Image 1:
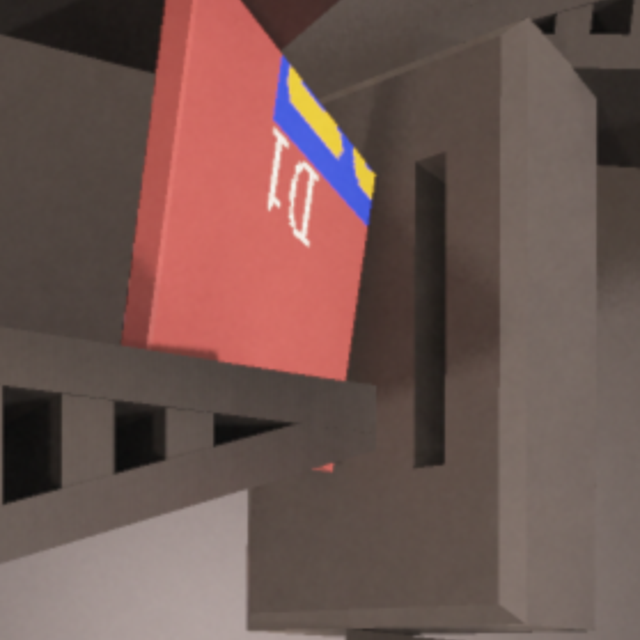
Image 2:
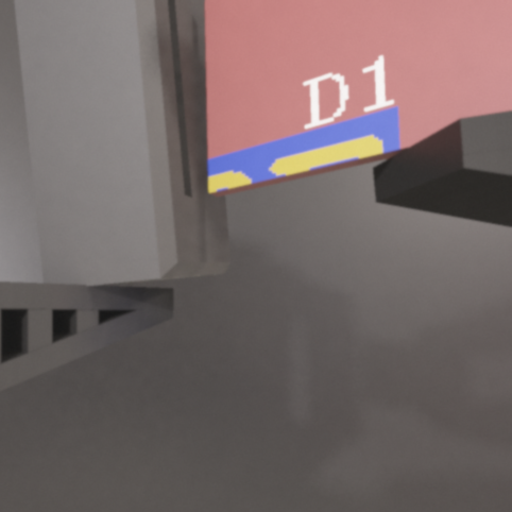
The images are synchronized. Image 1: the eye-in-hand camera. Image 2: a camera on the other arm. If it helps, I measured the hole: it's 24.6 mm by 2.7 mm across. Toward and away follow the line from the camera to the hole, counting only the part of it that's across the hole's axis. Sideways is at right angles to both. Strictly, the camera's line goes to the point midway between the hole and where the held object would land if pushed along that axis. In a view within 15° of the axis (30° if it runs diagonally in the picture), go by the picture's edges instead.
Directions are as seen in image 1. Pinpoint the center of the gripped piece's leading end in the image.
[341, 324]

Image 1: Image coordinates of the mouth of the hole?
[429, 311]

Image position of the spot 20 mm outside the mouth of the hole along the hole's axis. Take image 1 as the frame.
[285, 233]

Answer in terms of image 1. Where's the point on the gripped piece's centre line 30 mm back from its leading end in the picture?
[173, 184]

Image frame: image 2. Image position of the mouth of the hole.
[178, 85]

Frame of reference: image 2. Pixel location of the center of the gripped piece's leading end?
[209, 99]

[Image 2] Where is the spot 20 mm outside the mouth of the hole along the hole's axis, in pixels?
[383, 26]

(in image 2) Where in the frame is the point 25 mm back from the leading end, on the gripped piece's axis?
[457, 8]

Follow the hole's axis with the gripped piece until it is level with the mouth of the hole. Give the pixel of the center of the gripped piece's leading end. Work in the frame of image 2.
[197, 102]

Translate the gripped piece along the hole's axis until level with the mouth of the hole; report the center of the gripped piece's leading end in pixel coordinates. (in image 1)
[351, 329]

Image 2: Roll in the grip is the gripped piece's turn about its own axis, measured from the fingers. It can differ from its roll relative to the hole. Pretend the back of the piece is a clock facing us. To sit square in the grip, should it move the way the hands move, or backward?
It should move backward, 8°.

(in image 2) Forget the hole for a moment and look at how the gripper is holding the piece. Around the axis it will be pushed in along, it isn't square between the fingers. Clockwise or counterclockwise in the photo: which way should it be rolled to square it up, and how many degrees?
counterclockwise, 8 degrees

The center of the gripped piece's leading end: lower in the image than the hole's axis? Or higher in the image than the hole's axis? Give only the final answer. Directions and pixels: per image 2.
Lower

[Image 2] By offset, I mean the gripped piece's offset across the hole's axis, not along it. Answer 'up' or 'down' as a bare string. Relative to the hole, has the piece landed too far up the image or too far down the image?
down

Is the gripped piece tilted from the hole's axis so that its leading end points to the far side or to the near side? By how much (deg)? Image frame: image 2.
Far side, 12 degrees

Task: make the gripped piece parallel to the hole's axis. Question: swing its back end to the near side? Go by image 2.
No

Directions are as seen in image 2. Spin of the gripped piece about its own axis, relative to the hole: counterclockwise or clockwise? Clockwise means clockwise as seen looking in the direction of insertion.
Clockwise

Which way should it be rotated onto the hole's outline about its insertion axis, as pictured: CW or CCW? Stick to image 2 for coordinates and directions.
CCW

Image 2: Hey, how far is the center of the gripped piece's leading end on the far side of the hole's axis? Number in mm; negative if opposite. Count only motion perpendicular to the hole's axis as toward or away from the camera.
6.7

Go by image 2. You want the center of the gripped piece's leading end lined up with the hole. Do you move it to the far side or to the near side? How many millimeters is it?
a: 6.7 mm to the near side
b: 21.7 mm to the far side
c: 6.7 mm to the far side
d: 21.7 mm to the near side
a
